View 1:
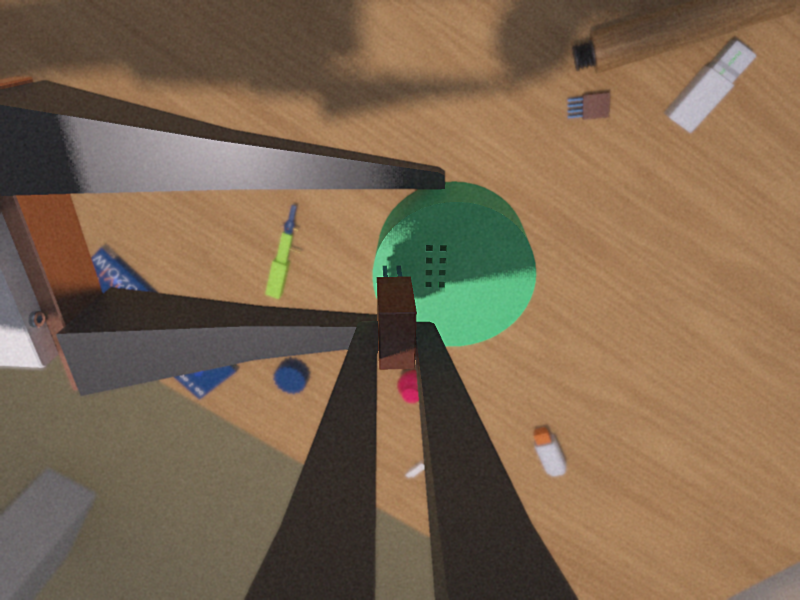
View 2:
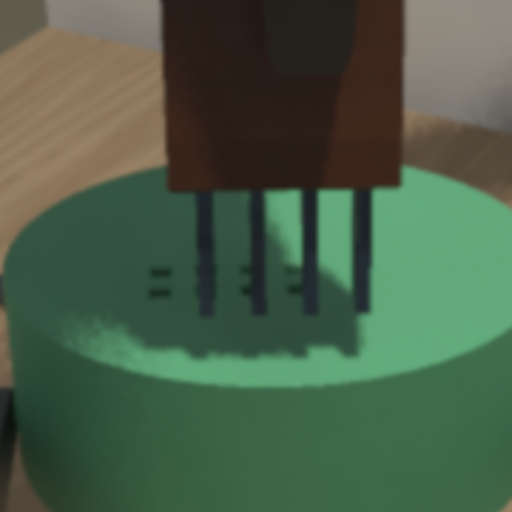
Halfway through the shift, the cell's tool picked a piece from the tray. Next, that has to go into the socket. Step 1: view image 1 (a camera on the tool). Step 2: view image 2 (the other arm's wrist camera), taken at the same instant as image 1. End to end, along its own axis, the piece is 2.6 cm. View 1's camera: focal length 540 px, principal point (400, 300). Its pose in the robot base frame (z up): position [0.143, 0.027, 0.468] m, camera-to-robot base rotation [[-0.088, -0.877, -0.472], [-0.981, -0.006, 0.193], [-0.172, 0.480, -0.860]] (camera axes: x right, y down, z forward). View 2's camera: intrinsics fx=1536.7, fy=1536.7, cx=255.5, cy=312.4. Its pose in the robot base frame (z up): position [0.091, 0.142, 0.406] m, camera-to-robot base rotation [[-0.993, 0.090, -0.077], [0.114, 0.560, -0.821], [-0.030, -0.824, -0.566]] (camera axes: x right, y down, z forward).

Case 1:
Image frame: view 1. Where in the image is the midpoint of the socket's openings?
(435, 267)
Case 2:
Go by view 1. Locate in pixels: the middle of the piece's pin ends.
(391, 285)
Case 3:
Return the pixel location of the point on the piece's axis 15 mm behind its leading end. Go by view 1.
(394, 316)
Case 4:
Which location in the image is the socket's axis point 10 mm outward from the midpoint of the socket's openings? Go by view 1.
(436, 285)
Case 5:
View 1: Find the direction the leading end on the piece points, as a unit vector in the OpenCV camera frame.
[-0.06, -0.50, 0.86]
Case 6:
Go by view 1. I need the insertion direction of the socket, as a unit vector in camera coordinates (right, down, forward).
[0.04, -0.50, 0.86]
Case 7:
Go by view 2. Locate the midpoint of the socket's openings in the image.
(229, 279)
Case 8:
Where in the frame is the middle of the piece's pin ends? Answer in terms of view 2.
(284, 303)
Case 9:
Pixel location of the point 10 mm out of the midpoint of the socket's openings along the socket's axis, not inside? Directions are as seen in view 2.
(226, 156)
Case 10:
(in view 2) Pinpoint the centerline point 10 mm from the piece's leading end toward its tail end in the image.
(283, 162)
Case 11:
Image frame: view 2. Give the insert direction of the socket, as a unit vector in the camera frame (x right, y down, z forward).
[0.01, 0.89, 0.46]
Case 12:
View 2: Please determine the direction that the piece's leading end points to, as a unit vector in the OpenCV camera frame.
[0.02, 0.93, 0.36]
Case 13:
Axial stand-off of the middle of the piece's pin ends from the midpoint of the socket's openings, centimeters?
0.35 cm
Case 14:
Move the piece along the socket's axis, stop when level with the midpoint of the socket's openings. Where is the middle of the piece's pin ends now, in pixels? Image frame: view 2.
(284, 348)
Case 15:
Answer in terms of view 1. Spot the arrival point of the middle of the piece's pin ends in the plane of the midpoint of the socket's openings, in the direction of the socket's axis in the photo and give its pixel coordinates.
(392, 279)
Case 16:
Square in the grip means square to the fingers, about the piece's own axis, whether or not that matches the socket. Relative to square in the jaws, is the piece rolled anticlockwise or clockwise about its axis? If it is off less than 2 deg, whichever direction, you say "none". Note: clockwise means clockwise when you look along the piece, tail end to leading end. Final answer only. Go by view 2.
none
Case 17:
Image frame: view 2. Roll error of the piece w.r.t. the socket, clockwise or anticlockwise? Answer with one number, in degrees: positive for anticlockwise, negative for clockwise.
-1
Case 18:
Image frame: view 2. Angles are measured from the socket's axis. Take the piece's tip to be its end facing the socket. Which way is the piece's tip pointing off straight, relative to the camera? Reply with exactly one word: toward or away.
toward
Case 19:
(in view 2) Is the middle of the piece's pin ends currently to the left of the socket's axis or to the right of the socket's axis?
Right
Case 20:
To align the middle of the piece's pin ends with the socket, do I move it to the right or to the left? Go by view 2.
Left
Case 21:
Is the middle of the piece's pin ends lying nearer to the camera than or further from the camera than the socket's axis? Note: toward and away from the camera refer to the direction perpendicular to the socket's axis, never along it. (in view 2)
Nearer
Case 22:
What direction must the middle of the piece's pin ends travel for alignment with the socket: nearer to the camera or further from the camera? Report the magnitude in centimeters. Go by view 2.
1.11 cm further
